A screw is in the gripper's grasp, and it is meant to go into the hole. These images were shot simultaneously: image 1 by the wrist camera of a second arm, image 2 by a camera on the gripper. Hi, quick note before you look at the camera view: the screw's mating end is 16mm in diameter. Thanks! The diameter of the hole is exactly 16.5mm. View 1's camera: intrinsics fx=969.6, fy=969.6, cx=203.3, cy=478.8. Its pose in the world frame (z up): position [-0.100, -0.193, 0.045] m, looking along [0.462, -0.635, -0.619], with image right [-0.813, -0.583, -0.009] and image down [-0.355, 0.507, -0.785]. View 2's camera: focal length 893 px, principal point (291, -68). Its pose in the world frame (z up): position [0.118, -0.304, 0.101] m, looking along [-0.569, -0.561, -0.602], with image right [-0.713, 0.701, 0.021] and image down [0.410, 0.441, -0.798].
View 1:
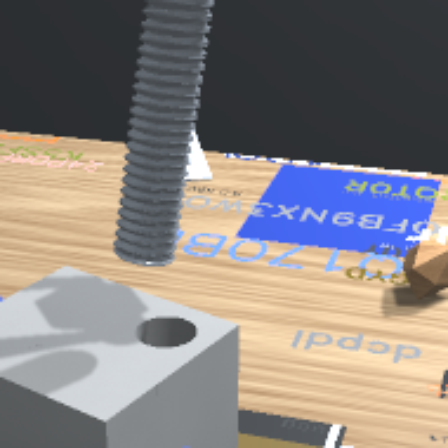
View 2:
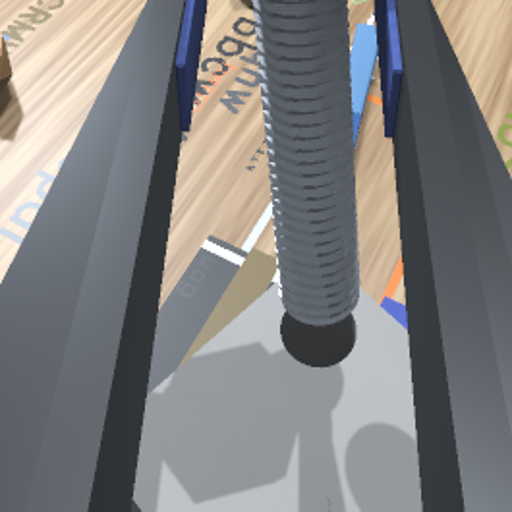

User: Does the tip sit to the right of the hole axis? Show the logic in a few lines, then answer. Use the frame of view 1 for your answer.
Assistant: Tip at (143, 256), hole at (166, 331)
Gap along the axis ≈ 21.7 mm
Pushed straight in, it lands at (147, 332)
Its miss has a component of 18.4 px left
Scale that way ≈ 3.79 px/mm
Offset = 18.4 / 3.79 = 4.9 mm
Answer: No
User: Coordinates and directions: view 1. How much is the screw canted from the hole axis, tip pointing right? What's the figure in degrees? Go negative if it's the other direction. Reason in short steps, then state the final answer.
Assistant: Tip at (143, 256)
50 mm back along its center line: (173, 41)
If it were straight, that would be at (133, 43)
The difference has a component of 41.0 px right
At about 4.53 px/mm, that's 41.0 / 4.53 = 9.1 mm
Its rear end leans asin(9.1 / 50) = 10° that way, so its tip points left
Answer: -10
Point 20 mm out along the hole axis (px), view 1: (163, 261)
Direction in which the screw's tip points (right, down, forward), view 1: [-0.17, 0.84, 0.52]
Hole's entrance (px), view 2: (318, 329)
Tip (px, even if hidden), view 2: (320, 294)
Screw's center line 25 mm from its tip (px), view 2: (313, 196)
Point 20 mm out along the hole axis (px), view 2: (322, 276)
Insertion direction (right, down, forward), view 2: [-0.02, 0.80, 0.60]
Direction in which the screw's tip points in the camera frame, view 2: [0.06, 0.90, 0.44]
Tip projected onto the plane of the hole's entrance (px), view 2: (316, 351)
